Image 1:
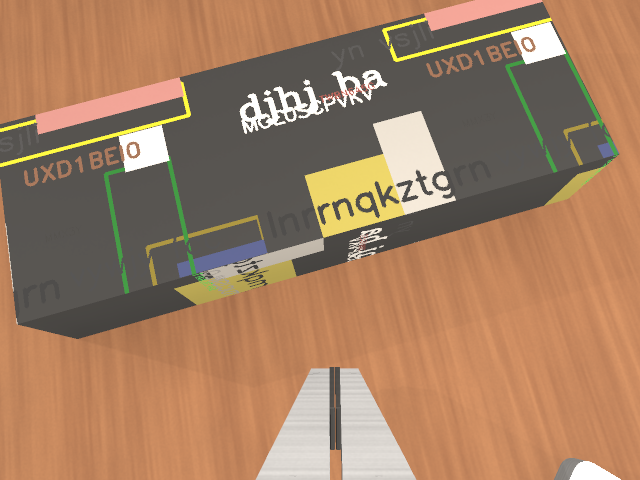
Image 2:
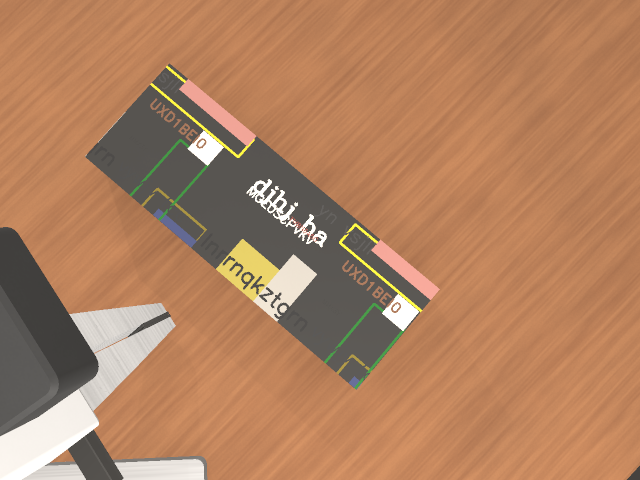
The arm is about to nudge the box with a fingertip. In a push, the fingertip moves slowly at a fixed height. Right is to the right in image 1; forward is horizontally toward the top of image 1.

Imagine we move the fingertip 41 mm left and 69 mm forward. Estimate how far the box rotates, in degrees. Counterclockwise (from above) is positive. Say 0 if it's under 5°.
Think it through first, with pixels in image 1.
The push goes from (334, 386) to (218, 184).
In image 1, it goes mostly up.
The center of mass is at (302, 164). Projected to the push's height, it's at (303, 177).
The push's line passes left of the center of mass.
Pushing up, left of the center of mass, turns it clockwise.
Answer: -26
